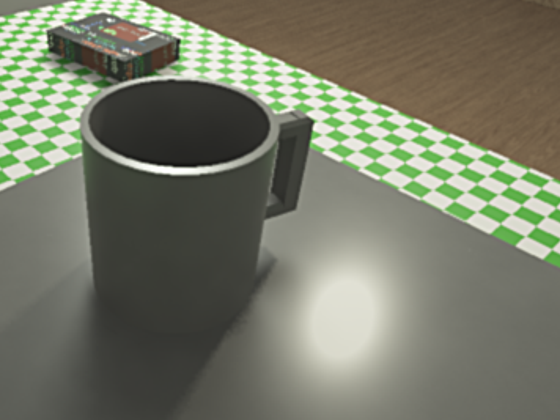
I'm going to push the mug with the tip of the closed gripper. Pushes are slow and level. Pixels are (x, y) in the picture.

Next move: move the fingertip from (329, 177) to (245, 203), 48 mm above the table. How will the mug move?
It slides, and turns clockwise by about 25° (seen from above).

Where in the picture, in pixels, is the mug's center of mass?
(187, 210)

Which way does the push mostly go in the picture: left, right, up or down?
left
